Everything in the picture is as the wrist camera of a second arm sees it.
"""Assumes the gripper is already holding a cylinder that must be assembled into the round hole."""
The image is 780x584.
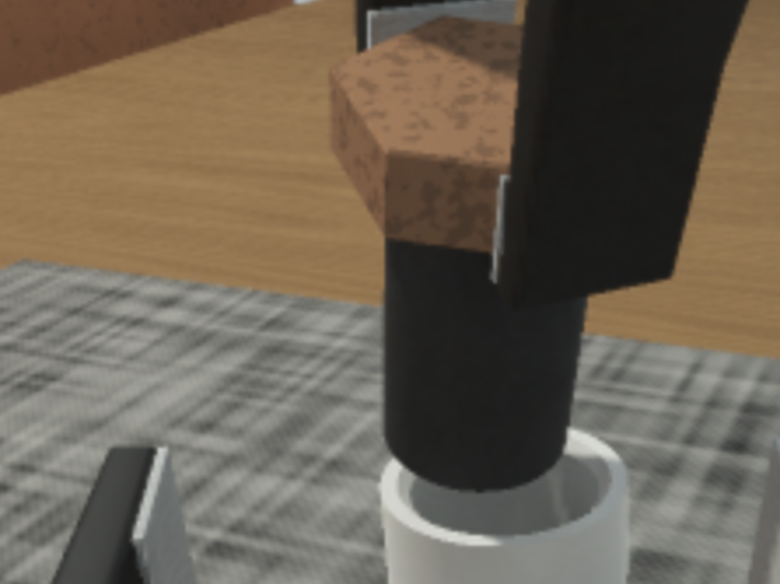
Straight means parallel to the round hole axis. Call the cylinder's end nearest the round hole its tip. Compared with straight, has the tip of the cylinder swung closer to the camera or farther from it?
farther

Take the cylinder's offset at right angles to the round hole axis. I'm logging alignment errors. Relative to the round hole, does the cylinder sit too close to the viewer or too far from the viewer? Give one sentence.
It sits too far from the viewer.

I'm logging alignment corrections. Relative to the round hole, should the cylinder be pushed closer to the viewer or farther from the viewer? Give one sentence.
It should be pushed closer to the viewer.

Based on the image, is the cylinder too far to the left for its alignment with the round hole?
Yes

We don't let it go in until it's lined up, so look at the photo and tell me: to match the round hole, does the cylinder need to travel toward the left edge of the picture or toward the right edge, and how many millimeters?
Toward the right edge, 4.4 mm

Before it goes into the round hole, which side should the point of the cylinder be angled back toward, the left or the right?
It should be angled back toward the right.
